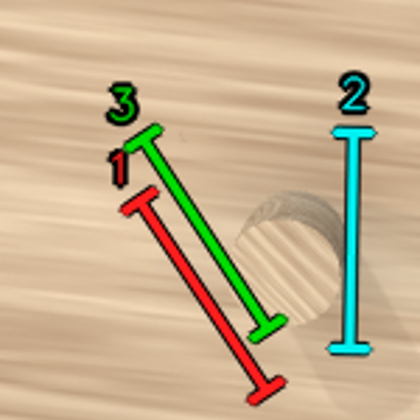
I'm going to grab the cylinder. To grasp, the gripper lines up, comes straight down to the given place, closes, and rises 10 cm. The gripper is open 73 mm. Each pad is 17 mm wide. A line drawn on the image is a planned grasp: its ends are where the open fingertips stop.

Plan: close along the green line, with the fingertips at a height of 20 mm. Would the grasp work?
No
